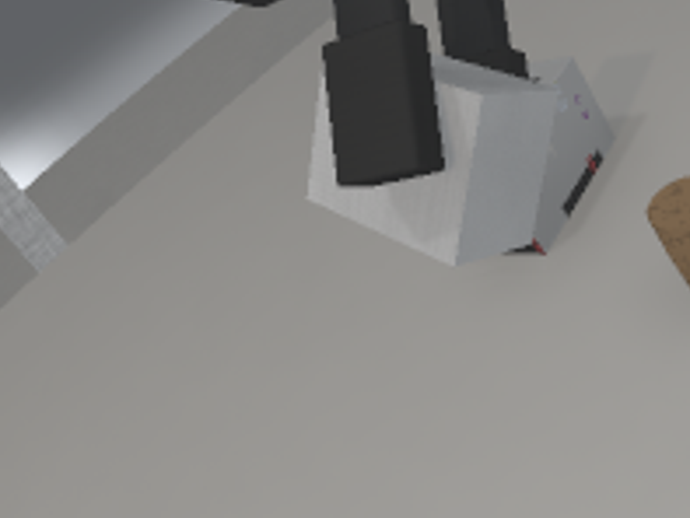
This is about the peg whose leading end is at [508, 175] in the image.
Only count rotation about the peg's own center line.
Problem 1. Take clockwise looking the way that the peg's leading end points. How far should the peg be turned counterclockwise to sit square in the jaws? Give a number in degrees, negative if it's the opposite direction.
9
